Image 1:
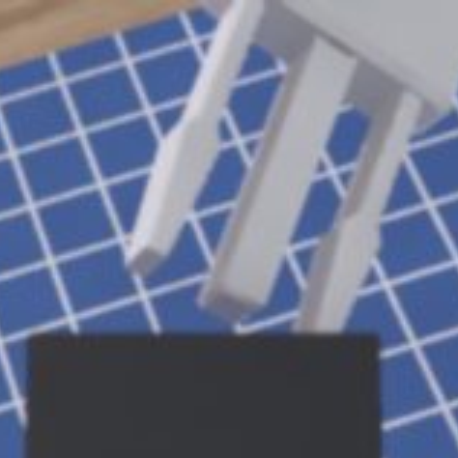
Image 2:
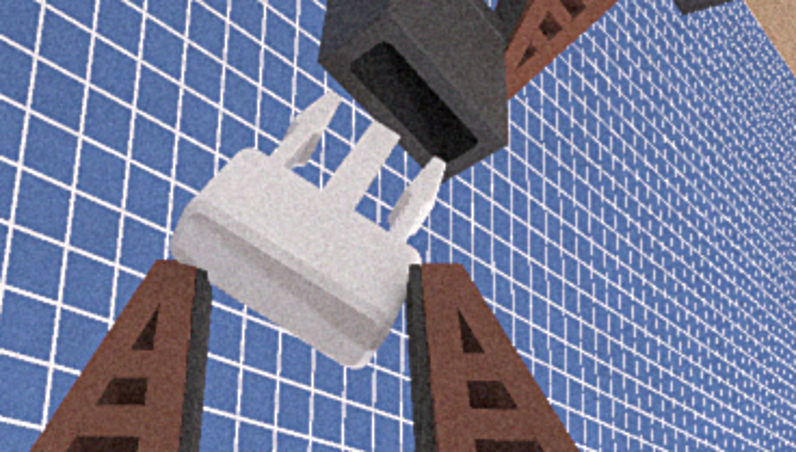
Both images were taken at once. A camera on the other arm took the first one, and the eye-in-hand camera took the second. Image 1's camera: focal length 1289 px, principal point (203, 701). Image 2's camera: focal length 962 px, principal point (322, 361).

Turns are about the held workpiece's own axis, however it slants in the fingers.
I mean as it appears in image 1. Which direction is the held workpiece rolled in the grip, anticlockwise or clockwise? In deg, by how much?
Anticlockwise, 26 degrees
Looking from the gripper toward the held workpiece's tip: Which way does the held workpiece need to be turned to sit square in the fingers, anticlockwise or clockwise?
Anticlockwise
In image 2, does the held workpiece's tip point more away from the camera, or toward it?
Away
